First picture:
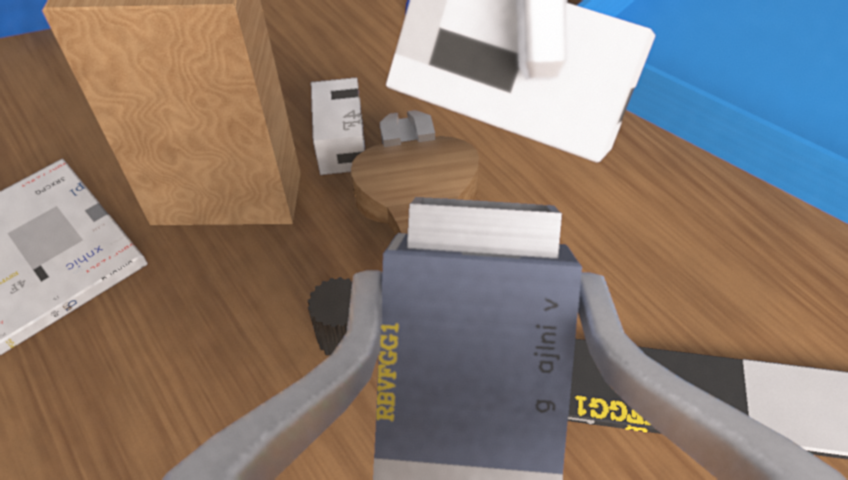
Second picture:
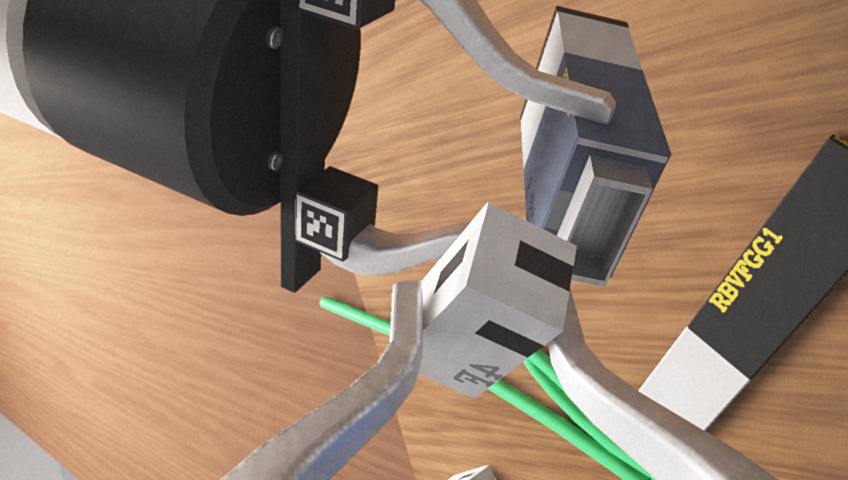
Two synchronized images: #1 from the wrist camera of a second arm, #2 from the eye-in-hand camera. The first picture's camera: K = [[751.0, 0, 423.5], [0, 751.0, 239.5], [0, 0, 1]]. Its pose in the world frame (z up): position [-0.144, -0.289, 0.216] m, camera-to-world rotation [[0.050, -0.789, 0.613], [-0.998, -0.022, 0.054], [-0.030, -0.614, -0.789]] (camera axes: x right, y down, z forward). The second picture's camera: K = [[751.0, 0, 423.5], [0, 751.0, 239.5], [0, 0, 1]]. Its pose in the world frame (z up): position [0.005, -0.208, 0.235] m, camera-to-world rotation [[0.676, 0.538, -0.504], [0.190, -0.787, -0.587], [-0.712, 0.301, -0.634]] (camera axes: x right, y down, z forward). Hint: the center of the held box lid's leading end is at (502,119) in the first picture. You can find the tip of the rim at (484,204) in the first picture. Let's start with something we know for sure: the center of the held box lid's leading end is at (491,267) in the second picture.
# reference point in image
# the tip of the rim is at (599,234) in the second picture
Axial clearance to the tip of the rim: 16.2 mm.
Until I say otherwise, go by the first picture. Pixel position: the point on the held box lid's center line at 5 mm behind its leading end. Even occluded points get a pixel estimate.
(513,88)
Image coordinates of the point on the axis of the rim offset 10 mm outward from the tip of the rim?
(488,151)
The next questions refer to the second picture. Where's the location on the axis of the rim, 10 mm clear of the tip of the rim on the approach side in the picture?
(605,265)
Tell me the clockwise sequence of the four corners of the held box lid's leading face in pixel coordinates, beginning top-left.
(488,200), (577,244), (493,321), (417,286)
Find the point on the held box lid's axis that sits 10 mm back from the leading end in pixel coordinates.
(480,308)
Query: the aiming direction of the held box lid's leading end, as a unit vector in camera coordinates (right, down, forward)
[0.25, -0.76, 0.60]
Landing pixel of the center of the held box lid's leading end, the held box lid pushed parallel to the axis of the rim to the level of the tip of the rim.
(491,217)
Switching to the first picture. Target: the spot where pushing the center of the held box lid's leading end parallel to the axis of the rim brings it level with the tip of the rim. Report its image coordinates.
(495,222)
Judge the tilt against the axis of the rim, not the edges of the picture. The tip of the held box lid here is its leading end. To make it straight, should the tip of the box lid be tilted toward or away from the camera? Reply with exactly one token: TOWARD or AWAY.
TOWARD
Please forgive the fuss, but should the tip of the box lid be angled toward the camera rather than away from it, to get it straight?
Yes
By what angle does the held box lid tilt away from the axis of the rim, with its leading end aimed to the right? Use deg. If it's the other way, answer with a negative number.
-14.6
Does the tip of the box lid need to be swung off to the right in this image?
Yes.
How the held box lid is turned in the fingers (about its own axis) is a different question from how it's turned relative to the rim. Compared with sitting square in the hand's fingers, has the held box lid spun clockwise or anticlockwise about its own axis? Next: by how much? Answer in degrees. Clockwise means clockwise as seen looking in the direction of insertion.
21.4° clockwise
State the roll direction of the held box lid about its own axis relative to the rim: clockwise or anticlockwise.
Clockwise
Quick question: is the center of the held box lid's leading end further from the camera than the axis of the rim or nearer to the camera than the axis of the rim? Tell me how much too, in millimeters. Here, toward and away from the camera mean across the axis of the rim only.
23.2 mm nearer
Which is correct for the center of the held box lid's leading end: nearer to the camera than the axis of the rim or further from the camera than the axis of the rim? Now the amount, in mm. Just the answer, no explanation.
23.2 mm nearer
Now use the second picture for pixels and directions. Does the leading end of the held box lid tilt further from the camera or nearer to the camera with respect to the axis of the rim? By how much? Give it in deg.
11.0° nearer
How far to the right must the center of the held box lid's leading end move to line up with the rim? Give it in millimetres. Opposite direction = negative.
22.2
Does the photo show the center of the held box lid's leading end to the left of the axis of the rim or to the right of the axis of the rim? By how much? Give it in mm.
22.2 mm left
